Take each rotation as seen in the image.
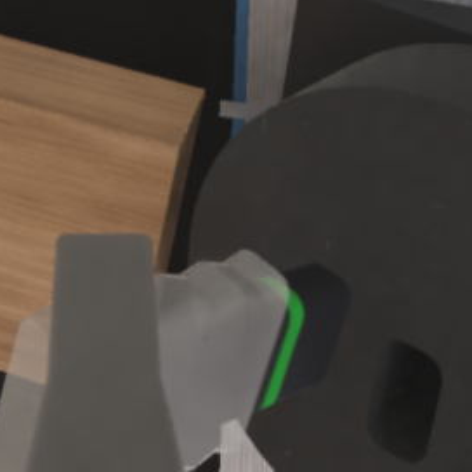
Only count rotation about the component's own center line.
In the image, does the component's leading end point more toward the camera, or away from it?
Away
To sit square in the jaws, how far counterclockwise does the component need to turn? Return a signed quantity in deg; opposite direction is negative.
2.4
